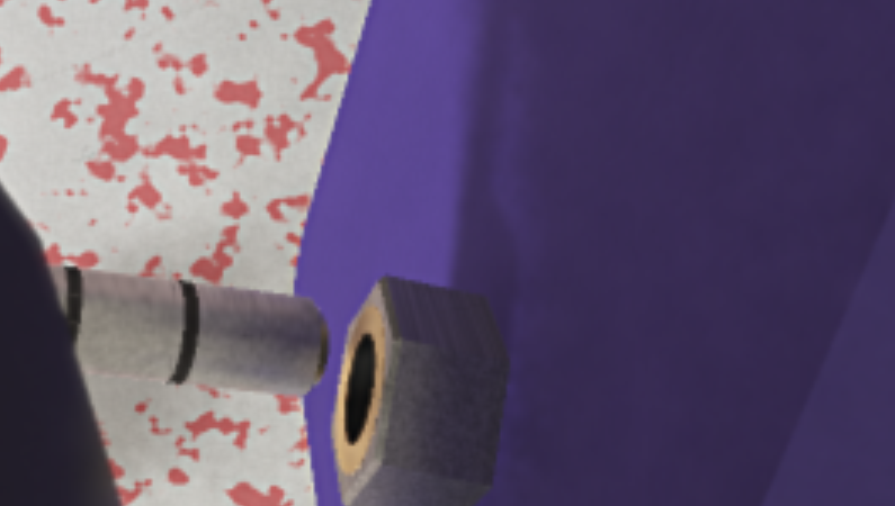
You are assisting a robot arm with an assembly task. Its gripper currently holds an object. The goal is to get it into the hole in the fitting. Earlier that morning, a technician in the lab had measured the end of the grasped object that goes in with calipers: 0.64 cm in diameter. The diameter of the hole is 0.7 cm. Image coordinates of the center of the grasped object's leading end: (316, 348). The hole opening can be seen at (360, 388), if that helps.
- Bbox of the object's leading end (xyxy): [304, 313, 329, 383]
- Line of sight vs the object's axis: 70 degrees
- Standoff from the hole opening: 2.6 mm
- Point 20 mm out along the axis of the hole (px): (51, 324)
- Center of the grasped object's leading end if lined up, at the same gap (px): (321, 380)
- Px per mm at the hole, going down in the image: 16.4
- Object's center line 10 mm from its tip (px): (169, 330)
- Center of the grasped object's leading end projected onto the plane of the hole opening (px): (354, 356)
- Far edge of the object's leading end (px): (305, 346)
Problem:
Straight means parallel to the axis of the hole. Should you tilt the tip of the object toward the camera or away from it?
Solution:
toward
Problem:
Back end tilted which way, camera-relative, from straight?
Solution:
Toward the camera.
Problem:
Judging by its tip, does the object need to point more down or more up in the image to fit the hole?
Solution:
down
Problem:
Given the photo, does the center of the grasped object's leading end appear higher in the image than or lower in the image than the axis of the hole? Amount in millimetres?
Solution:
1.9 mm higher
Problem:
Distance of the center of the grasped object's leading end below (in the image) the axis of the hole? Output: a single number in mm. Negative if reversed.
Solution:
-1.9
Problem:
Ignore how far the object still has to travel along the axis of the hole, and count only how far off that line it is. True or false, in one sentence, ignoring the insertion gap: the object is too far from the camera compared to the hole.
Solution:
True, it is too far from the camera.
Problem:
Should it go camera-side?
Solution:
Yes.
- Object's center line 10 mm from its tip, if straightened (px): (167, 317)
